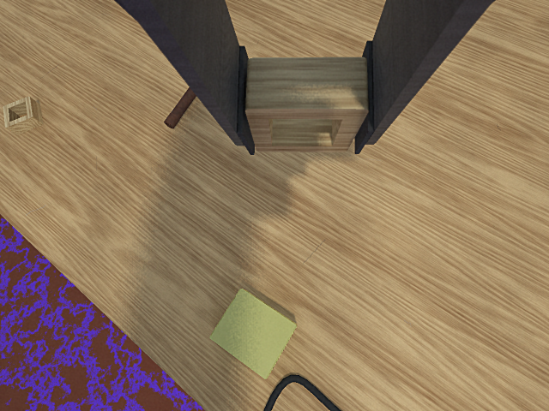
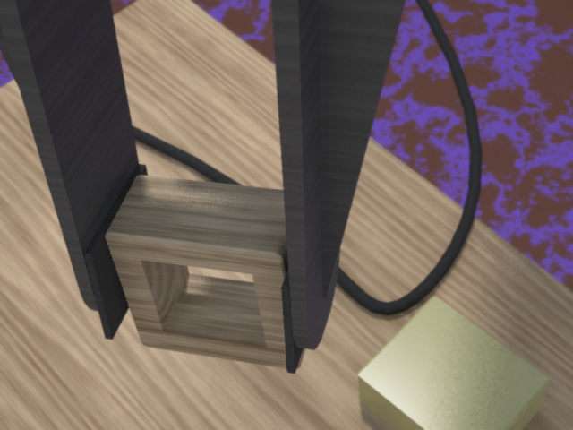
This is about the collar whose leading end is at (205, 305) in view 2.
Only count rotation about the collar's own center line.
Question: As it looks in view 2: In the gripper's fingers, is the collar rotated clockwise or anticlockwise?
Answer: Anticlockwise
